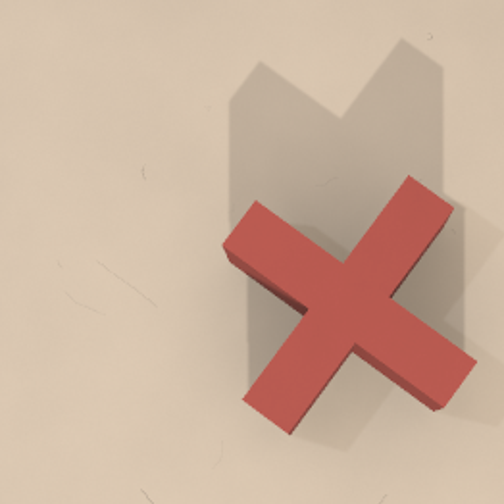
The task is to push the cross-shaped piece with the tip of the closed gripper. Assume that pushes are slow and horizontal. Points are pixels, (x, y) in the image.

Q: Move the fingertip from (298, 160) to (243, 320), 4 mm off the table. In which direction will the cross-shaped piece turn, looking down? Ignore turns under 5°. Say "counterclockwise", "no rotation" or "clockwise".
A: counterclockwise
